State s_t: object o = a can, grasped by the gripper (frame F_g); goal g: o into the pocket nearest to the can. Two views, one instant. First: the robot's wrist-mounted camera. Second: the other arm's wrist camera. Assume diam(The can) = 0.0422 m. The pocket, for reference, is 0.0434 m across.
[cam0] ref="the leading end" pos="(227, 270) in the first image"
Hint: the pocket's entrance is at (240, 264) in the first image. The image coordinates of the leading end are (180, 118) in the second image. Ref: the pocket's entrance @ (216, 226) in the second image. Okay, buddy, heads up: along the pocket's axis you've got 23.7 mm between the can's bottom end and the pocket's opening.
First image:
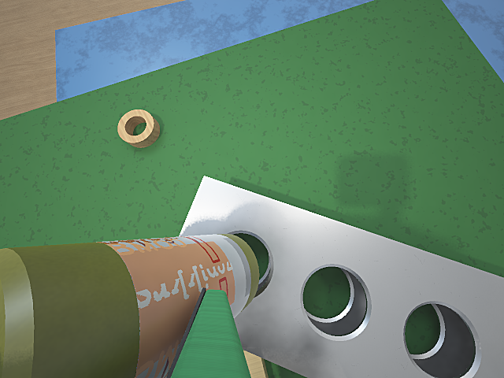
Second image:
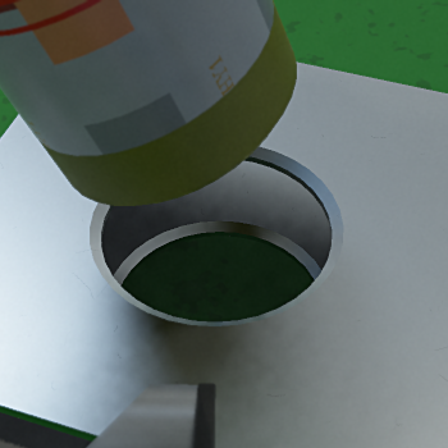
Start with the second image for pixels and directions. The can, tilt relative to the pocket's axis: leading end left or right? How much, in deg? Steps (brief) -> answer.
Leading end at (180, 118)
20 mm back along its center line: (123, 16)
If it were straight, that would be at (173, 8)
The difference has a component of 50.1 px left
At about 6.76 px/mm, that's 50.1 / 6.76 = 7.4 mm
Its tail end leans asin(7.4 / 20) = 22° that way, so its leading end points right
Answer: right, 22°
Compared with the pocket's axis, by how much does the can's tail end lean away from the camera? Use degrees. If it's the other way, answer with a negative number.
+2
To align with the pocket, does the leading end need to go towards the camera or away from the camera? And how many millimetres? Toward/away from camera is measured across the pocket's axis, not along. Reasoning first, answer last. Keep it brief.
The second image: leading end at (180, 118), pocket at (216, 226)
The first image: leading end at (227, 270), pocket at (240, 264)
Let g be the gap along the axis, d the offset away from the second image's camera, and s the offset to the right in the second image
s ≈ -5.4 mm
In the second image it looks 17.8 mm out along the axis: 0.7 g + 0.71 d + 0.02 s = 17.8
In the first image it looks 6.3 mm out along the axis: 0.22 g - 0.86 d - 0.46 s = 6.3
Solving: g = 23.9 mm, d = 1.7 mm
Answer: towards, 1.7 mm
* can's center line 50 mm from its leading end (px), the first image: (148, 303)
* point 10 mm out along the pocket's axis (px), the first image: (239, 267)
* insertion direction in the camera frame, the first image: [0.04, 0.20, 0.98]
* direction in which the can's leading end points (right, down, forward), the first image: [0.40, 0.19, 0.89]
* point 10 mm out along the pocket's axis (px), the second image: (215, 186)
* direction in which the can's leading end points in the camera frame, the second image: [0.39, 0.54, 0.75]
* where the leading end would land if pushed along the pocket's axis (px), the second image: (186, 221)
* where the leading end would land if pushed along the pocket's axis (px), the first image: (232, 262)
